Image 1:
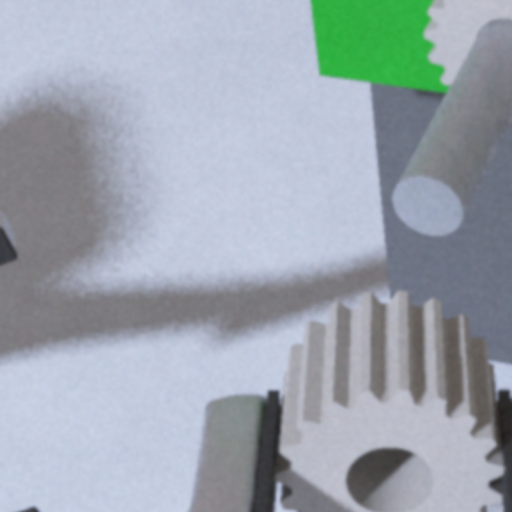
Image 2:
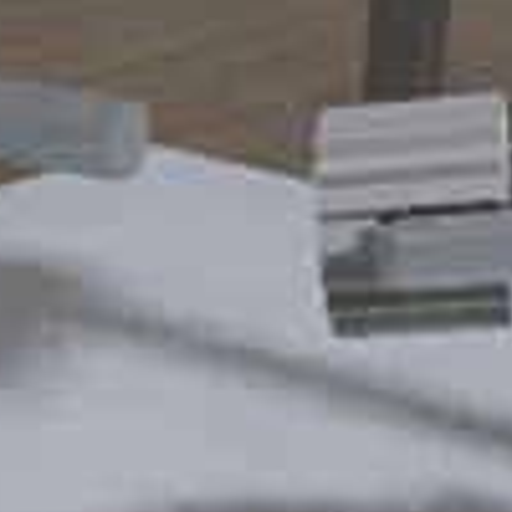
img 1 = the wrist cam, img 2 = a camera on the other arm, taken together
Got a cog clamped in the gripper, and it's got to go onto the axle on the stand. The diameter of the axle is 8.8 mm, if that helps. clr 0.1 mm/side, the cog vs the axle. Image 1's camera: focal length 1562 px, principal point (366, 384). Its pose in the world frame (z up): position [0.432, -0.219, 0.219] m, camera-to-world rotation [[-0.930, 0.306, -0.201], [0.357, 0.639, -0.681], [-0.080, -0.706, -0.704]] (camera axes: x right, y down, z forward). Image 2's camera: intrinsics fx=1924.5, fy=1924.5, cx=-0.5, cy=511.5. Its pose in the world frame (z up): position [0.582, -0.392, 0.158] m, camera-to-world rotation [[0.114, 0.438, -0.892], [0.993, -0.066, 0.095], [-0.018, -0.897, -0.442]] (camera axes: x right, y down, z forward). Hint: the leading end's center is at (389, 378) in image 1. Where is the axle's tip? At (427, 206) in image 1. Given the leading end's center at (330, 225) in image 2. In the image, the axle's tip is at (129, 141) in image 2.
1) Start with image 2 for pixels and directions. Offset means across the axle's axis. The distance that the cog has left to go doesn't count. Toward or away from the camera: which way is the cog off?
Away from the camera
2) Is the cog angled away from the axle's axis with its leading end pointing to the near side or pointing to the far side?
near side
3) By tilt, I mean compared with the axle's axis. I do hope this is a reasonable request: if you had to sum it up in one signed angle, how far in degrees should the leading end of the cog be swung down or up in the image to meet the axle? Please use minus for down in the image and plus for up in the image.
+14°
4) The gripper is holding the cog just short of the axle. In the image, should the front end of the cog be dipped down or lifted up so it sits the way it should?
up
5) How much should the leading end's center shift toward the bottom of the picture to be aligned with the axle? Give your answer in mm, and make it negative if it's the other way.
-5.2
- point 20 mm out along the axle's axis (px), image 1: (371, 316)
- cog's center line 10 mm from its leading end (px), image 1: (389, 434)
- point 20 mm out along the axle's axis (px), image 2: (298, 168)
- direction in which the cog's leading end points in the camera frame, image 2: [-0.96, 0.04, 0.29]
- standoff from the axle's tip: 22.8 mm
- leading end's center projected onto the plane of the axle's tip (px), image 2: (140, 192)
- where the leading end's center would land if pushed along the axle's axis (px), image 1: (450, 250)
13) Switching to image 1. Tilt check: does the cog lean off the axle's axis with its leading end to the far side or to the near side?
far side
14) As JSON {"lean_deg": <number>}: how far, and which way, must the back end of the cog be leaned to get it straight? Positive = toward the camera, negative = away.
{"lean_deg": -16}
